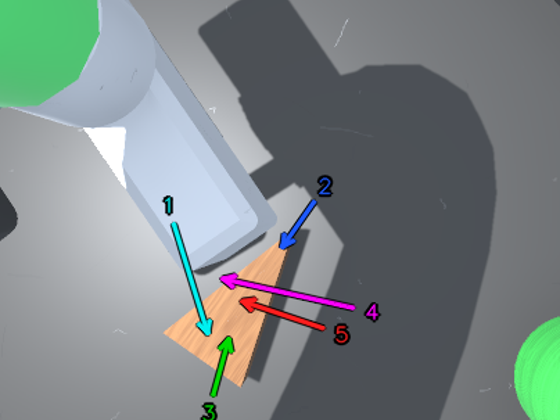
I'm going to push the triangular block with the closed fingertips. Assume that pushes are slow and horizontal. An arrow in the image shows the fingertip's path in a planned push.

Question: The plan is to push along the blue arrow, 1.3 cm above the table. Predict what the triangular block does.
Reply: It slides along with almost no turn.
